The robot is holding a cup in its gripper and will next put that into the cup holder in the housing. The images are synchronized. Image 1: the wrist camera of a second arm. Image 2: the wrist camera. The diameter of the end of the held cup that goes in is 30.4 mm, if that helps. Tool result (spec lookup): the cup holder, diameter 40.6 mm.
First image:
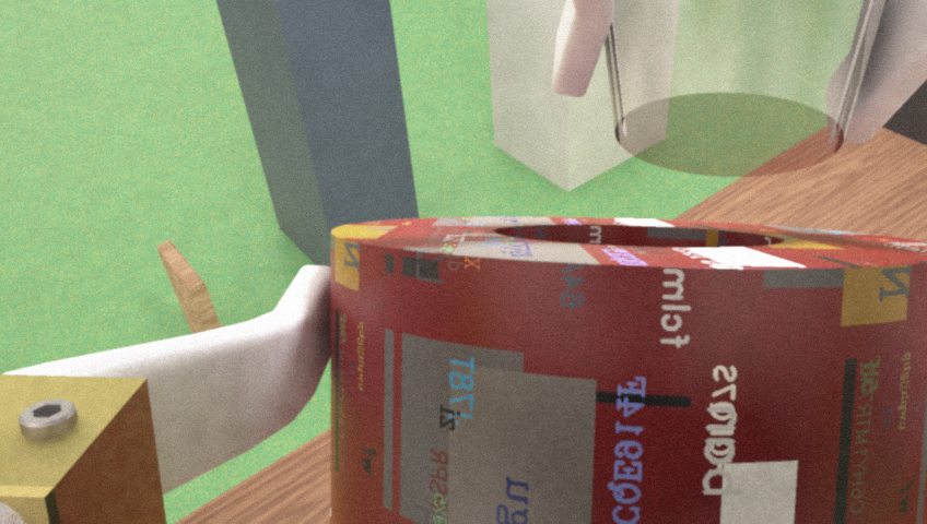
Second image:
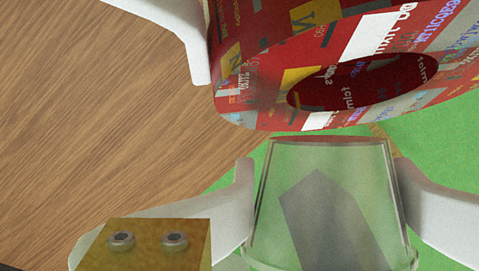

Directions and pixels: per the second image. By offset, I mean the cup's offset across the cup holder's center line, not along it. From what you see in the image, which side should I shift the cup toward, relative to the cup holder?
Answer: The right

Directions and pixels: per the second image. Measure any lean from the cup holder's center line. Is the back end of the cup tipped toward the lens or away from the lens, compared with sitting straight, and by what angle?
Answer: Away from the lens, 16°

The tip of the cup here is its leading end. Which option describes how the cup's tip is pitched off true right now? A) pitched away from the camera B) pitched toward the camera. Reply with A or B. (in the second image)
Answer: B

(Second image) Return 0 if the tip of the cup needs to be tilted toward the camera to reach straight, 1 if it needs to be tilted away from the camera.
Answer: 1

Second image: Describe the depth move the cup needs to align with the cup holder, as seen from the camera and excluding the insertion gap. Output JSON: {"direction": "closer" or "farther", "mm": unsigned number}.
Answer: {"direction": "farther", "mm": 4.7}

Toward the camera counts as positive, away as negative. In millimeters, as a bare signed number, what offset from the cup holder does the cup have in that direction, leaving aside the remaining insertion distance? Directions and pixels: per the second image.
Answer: 4.7

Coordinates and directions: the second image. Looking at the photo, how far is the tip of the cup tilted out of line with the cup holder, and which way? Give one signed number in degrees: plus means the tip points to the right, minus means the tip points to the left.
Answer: 12°

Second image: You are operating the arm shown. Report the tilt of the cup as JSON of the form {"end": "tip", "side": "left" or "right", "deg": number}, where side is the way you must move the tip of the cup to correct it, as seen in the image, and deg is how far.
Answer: {"end": "tip", "side": "left", "deg": 12}
